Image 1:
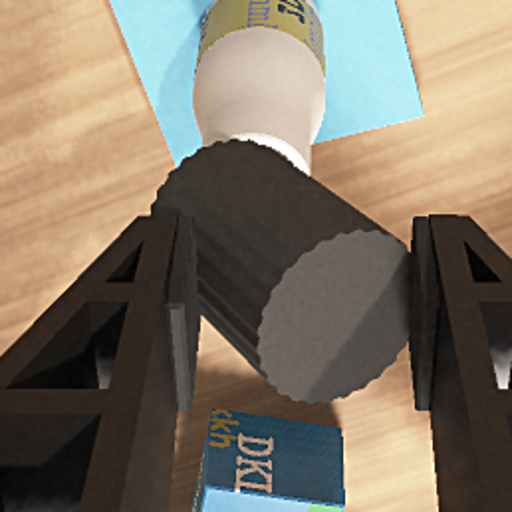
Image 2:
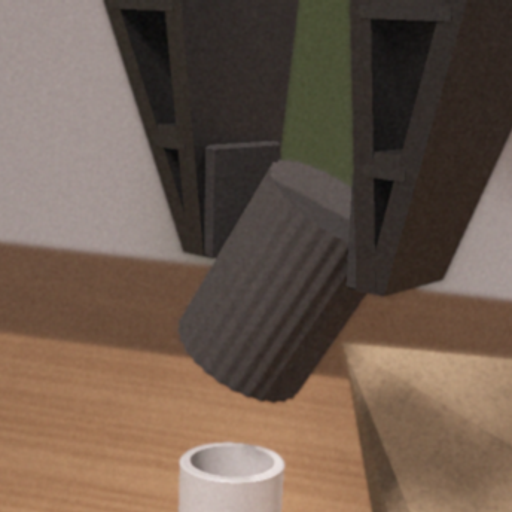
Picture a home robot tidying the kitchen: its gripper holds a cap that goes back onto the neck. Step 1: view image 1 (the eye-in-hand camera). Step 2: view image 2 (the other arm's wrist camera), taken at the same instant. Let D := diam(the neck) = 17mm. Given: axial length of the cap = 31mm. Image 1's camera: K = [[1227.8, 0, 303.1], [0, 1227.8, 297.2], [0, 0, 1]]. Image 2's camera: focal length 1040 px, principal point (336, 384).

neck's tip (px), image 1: (253, 184)
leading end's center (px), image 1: (224, 218)
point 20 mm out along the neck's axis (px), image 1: (248, 261)
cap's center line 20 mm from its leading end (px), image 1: (297, 280)
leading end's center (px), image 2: (240, 354)
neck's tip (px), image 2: (232, 460)
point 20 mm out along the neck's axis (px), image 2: (237, 343)
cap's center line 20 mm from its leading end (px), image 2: (301, 260)
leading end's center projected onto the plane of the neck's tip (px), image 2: (236, 448)
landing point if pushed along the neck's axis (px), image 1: (230, 156)
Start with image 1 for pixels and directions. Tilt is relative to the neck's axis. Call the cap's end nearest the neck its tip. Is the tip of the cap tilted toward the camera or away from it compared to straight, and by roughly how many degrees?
Away from the camera, 9.6°
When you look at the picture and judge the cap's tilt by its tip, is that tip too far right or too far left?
The tip is too far left.
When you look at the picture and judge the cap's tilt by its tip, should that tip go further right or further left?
The tip should go further right.
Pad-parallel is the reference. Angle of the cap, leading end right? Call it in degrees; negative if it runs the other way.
-30.2
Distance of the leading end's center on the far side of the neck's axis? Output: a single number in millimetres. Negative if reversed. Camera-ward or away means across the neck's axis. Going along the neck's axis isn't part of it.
-4.4
